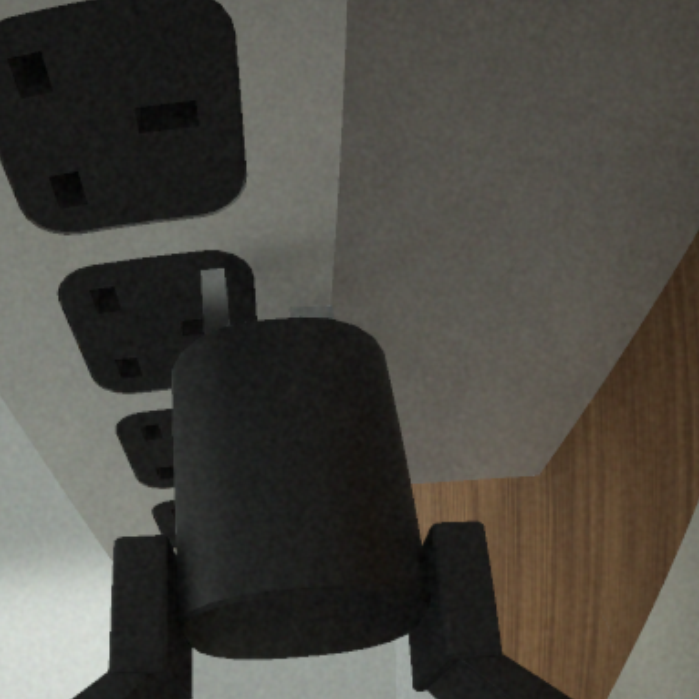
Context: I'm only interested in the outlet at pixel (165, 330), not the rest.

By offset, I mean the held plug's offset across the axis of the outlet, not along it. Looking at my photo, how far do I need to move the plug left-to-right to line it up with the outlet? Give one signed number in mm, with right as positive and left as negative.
-20.3 mm
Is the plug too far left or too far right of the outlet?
right
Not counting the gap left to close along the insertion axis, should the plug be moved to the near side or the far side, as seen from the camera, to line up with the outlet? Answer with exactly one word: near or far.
far
